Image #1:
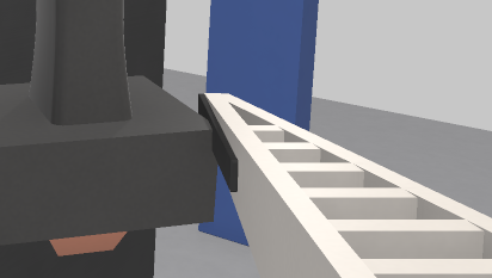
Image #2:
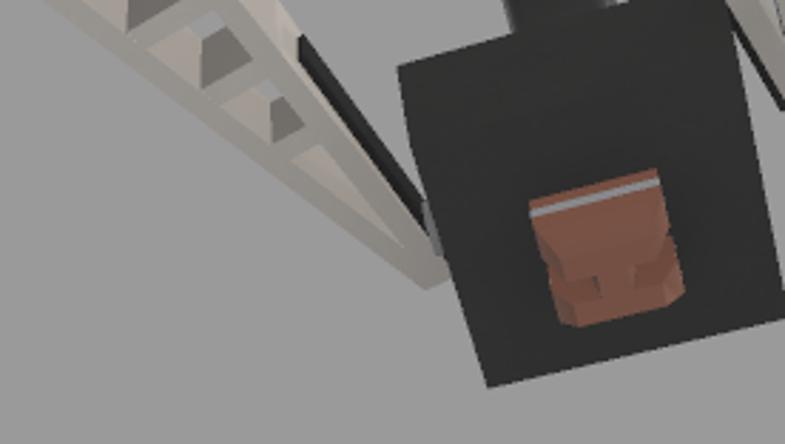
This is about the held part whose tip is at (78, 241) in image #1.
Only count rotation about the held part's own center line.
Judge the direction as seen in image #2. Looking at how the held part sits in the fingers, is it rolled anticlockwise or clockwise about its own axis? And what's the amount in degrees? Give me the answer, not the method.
15.3° clockwise
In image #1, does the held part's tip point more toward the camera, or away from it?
Away
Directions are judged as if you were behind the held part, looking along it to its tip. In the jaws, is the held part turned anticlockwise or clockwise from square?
Anticlockwise
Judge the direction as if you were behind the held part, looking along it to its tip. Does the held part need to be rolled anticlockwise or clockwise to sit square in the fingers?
Clockwise
